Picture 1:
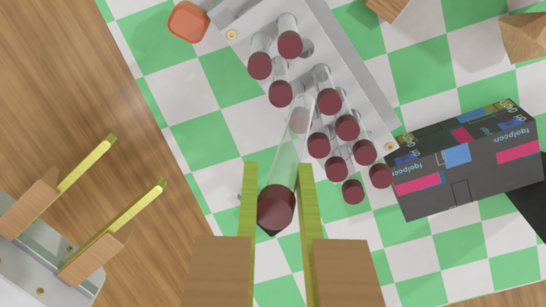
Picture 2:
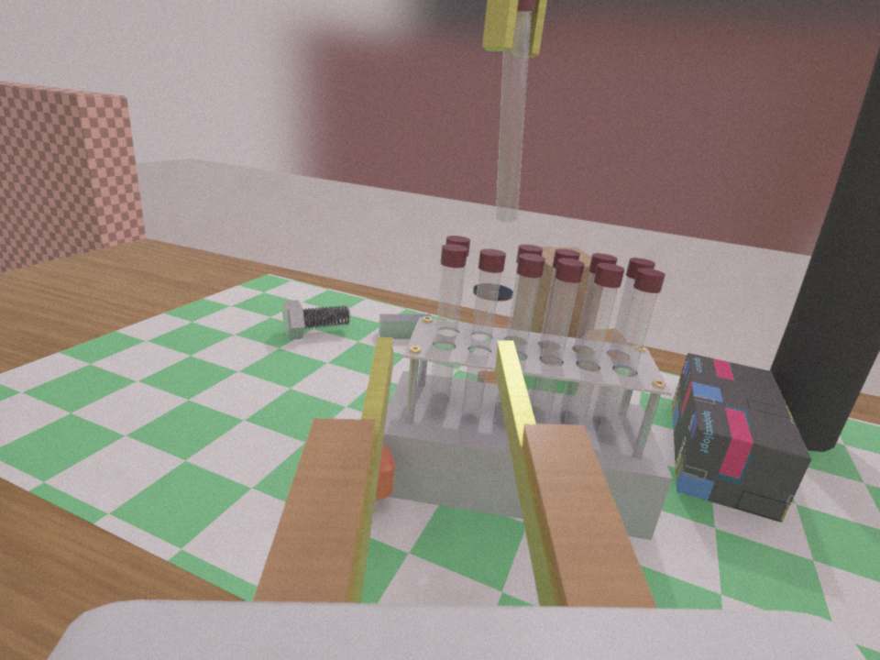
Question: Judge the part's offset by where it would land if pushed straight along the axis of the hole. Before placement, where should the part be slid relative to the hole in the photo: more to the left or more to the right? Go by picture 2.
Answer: It should be slid more to the left.
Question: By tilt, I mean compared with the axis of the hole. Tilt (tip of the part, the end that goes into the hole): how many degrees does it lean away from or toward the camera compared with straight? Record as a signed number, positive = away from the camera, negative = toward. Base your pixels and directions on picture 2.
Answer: 9°
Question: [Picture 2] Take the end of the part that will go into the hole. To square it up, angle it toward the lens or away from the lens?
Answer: Toward the lens
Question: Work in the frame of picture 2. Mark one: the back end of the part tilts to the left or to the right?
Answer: left
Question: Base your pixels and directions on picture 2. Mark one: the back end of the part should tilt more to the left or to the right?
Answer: right
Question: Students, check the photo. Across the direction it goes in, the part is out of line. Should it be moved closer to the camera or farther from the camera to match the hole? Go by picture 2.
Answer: Farther
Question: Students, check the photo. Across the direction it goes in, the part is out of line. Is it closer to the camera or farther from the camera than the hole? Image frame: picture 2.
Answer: Closer
